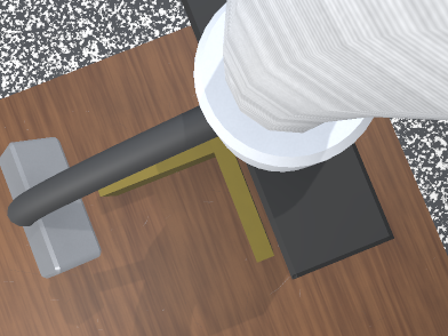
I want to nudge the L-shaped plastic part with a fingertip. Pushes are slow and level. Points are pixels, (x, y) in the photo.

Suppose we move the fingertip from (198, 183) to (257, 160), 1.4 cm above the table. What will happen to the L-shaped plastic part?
It slides along with almost no turn.
